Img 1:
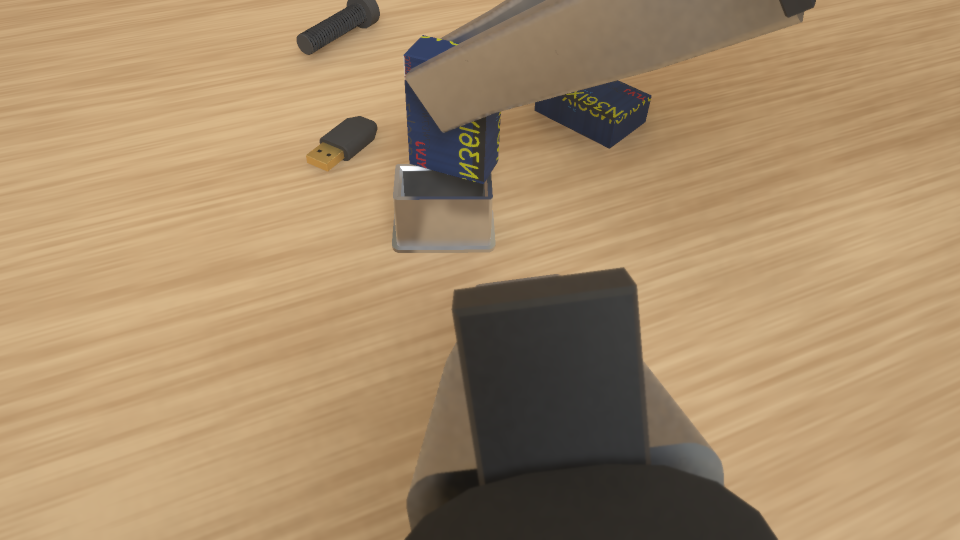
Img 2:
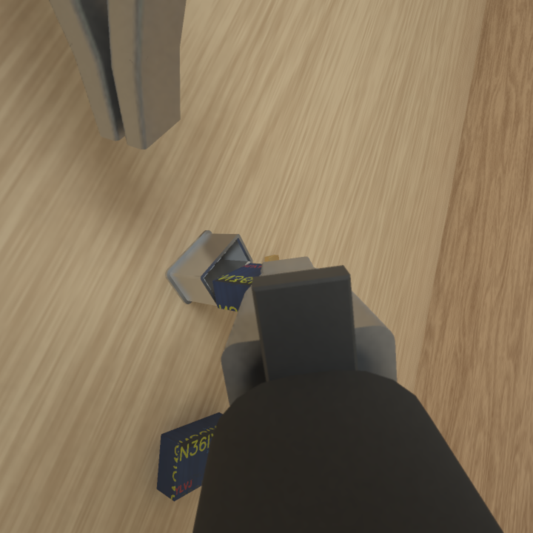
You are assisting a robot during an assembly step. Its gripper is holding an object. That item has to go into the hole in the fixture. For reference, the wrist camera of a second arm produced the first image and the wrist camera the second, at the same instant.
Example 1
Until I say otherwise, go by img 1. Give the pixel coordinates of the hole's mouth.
(443, 181)

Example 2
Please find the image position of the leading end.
(454, 163)

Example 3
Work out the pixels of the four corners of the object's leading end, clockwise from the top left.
(426, 144), (496, 162), (482, 184), (411, 164)

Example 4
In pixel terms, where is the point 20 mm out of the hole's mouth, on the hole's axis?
(442, 138)

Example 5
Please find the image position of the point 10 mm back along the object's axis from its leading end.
(453, 142)

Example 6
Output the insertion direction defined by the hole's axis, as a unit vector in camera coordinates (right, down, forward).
[-0.03, 0.69, 0.72]

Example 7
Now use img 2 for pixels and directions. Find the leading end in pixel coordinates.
(233, 284)

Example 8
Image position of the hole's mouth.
(228, 269)

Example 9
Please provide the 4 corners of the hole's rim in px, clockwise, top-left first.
(238, 239), (249, 261), (218, 300), (205, 278)

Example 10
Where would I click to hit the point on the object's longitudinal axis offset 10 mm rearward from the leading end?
(247, 286)

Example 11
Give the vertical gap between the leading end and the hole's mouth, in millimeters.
3

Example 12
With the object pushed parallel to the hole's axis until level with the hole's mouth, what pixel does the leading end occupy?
(230, 283)

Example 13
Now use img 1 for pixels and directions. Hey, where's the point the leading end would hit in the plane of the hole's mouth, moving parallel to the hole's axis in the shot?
(454, 169)

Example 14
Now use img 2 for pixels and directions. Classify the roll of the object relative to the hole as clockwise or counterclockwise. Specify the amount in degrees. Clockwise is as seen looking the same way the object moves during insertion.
24 degrees clockwise

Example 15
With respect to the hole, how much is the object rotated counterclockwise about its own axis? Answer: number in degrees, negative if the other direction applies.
-24

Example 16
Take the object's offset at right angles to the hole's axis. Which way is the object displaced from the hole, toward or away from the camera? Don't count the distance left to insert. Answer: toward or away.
away

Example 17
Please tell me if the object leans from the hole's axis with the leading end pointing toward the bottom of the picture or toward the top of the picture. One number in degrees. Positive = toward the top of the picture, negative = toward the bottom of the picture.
0
